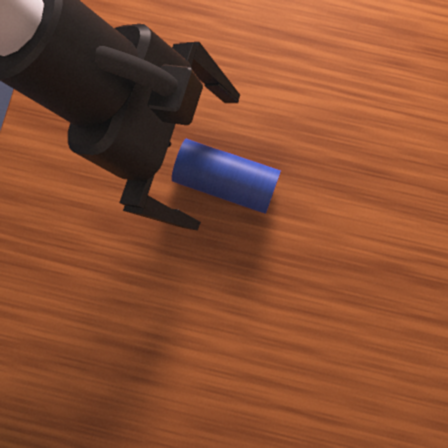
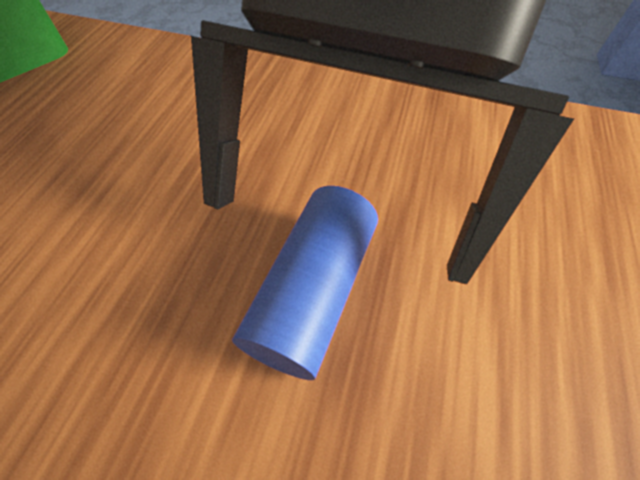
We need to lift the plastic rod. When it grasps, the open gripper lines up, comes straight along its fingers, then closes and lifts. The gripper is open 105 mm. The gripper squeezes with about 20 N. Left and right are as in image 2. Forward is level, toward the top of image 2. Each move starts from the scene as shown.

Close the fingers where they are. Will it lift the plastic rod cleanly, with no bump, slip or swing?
No

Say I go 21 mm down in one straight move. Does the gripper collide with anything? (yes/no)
no

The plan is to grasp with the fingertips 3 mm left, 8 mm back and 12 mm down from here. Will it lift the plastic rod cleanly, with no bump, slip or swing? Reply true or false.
true
